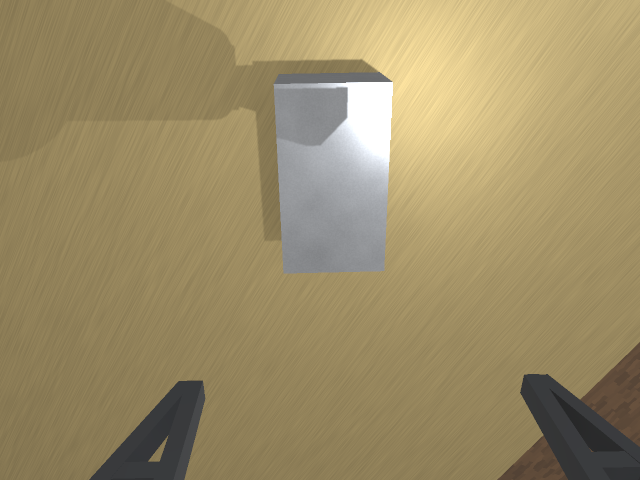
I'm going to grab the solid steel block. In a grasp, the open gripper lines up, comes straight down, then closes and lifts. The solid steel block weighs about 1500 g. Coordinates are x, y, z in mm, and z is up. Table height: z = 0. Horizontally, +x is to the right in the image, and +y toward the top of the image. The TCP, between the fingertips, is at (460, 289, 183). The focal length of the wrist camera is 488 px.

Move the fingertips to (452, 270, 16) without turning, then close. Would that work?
No.

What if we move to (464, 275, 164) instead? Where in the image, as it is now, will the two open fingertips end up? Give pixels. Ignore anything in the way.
(240, 382) and (495, 378)
